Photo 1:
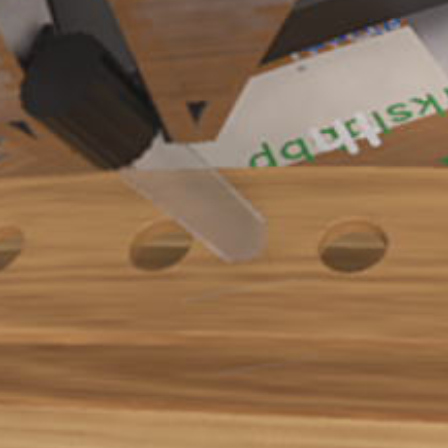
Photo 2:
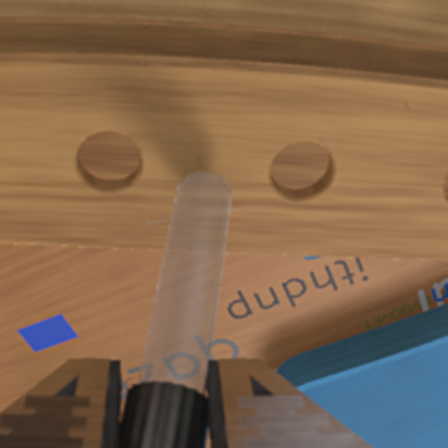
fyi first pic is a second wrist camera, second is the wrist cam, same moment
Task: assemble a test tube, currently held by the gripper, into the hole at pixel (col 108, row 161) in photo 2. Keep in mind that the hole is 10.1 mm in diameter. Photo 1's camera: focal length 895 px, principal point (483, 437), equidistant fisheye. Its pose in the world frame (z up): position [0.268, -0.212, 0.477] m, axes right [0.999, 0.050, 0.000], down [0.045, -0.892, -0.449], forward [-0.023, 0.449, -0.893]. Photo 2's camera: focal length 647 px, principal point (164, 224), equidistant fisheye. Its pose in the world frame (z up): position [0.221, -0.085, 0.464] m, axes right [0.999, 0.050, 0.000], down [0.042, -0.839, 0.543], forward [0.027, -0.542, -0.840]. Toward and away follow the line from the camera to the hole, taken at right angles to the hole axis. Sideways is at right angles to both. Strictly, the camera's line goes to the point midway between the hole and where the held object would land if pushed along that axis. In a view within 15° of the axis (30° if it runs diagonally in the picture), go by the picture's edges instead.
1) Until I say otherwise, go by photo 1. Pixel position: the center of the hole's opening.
(159, 243)

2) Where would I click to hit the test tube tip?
(243, 238)

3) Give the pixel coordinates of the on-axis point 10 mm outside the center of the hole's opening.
(140, 200)

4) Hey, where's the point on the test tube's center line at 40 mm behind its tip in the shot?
(96, 107)

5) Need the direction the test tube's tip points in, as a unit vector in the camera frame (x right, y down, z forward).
[0.16, 0.16, 0.97]

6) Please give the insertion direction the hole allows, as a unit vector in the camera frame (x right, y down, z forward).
[0.00, 0.45, 0.89]

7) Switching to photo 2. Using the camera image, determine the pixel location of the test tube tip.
(205, 189)

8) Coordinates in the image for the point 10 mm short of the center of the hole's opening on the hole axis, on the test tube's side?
(103, 195)

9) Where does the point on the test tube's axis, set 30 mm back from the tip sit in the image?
(174, 368)

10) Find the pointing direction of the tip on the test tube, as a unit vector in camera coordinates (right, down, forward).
[0.16, -0.76, 0.63]

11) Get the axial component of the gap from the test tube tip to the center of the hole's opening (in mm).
3.6 mm

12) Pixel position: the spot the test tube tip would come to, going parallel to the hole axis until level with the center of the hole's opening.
(203, 177)

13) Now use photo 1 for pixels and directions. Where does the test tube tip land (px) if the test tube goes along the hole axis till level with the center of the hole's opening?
(248, 253)

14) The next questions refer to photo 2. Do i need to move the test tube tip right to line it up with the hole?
No

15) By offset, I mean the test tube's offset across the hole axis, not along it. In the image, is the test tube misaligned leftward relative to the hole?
No

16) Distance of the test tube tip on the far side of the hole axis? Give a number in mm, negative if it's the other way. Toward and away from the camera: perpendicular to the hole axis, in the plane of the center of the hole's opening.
2.4

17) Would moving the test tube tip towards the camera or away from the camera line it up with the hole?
Towards

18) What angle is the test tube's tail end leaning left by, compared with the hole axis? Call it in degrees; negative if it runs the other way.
9

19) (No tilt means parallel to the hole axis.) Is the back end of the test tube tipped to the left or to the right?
left

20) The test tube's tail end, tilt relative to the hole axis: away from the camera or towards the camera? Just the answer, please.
Away

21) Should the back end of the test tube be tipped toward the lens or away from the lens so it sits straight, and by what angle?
Toward the lens, 18°

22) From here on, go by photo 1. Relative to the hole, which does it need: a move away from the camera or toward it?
away

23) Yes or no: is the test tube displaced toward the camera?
Yes
